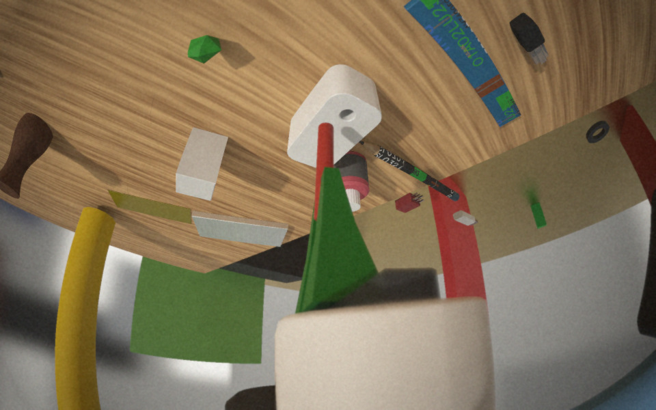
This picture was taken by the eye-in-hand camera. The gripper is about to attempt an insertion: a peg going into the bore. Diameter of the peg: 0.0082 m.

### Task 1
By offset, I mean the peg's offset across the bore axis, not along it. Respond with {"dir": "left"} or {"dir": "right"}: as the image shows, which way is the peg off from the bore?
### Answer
{"dir": "left"}
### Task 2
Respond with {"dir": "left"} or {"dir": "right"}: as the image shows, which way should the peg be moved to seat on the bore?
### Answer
{"dir": "right"}
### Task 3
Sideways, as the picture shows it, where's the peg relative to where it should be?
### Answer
Too far left
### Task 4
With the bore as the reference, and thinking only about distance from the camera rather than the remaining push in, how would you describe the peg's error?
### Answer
Closer to the camera than the target
